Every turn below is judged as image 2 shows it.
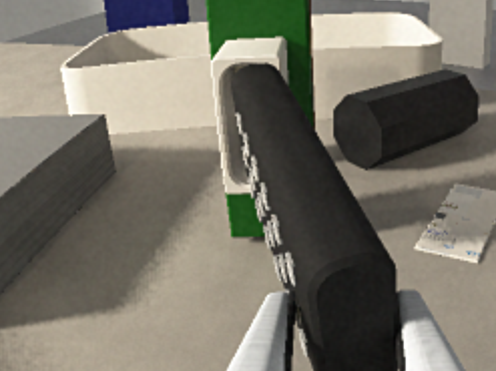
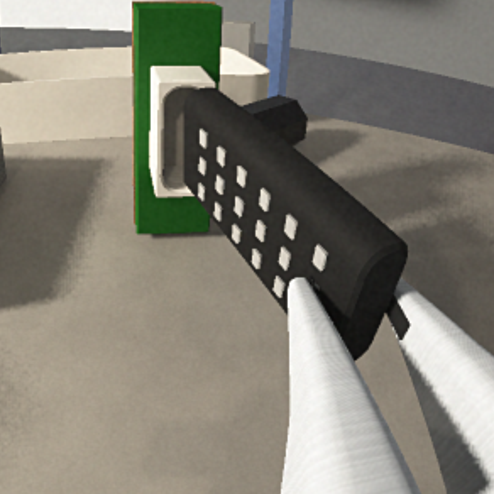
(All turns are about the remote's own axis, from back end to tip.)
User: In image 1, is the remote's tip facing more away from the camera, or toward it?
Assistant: Away
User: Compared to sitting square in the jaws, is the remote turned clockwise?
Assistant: No
